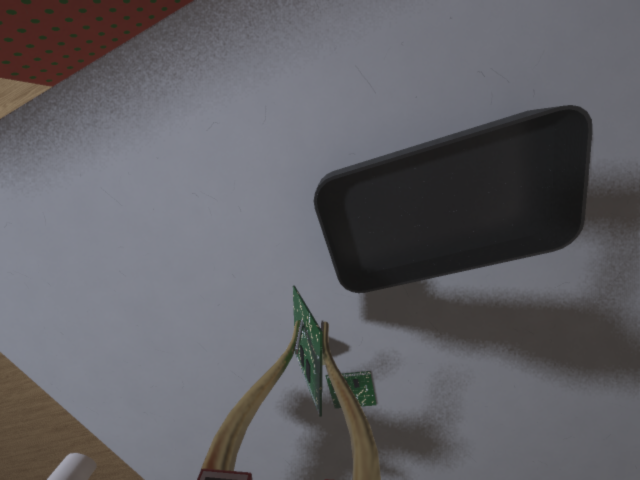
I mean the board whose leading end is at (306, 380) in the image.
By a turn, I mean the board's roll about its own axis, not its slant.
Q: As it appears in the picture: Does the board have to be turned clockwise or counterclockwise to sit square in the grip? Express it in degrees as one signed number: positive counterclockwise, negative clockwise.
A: -25
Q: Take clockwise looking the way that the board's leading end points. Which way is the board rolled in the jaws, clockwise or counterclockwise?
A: Counterclockwise
